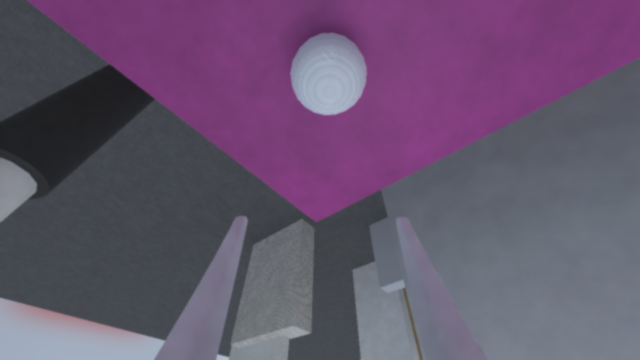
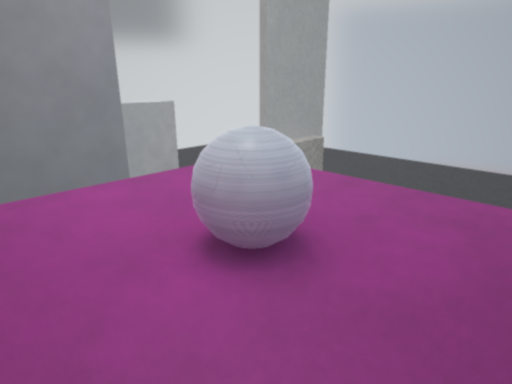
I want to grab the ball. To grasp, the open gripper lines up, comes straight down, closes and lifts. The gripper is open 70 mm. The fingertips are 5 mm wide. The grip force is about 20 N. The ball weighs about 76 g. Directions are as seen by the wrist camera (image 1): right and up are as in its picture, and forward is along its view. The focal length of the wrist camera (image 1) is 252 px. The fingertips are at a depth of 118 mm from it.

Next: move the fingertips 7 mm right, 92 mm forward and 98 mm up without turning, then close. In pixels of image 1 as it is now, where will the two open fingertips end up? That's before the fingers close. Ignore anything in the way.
(287, 84) and (371, 84)

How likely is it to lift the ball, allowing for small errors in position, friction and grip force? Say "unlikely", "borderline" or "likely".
likely

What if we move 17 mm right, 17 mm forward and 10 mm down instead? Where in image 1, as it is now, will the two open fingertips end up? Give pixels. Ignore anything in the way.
(287, 232) and (418, 232)

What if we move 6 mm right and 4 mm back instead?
(258, 220) and (413, 220)

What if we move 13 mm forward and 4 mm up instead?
(254, 206) and (388, 207)

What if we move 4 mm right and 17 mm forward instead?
(262, 213) and (393, 214)
